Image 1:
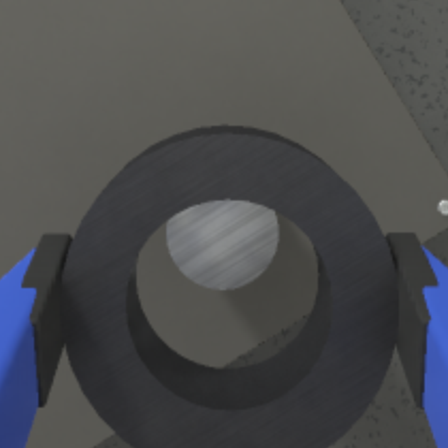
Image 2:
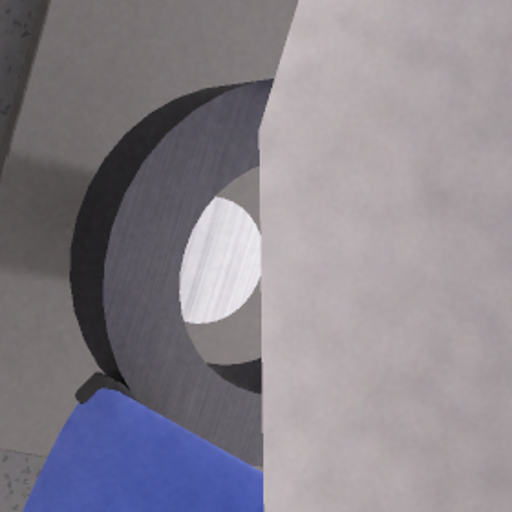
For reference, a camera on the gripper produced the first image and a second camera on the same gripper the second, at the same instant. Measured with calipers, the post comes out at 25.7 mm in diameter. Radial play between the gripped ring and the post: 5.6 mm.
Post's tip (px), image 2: (205, 260)
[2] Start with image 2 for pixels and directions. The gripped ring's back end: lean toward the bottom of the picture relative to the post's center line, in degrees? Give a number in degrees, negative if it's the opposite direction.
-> -1.2
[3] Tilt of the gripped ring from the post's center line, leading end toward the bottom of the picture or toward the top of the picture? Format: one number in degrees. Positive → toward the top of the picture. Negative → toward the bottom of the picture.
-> -1.2
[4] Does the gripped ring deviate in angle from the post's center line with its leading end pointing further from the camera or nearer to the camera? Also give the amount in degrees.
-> Further, 0.4°
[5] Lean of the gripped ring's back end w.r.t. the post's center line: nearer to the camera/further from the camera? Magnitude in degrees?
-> Nearer, 0.4°
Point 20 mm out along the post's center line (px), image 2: (251, 278)
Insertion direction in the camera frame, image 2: [-0.29, -0.21, 0.94]
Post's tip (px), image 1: (222, 232)
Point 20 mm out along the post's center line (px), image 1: (225, 252)
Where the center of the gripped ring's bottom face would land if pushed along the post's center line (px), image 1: (224, 252)
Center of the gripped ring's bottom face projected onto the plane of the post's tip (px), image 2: (190, 246)
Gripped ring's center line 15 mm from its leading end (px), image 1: (228, 297)
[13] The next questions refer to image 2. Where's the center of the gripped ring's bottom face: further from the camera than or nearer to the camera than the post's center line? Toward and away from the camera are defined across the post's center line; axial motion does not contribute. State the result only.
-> Nearer
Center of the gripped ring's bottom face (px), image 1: (227, 275)
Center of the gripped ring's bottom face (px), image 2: (236, 262)
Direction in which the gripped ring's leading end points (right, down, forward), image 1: [0.02, 0.05, 1.00]
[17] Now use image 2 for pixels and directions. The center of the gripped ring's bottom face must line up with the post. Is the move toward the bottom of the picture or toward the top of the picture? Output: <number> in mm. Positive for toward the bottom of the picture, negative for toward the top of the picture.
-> 1.7
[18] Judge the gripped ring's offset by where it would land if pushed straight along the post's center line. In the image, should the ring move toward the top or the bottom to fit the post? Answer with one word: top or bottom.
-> bottom
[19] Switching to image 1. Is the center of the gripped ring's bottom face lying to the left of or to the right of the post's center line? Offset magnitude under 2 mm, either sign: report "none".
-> none
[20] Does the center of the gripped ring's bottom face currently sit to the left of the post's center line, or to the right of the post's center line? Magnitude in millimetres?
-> Right, 0.4 mm
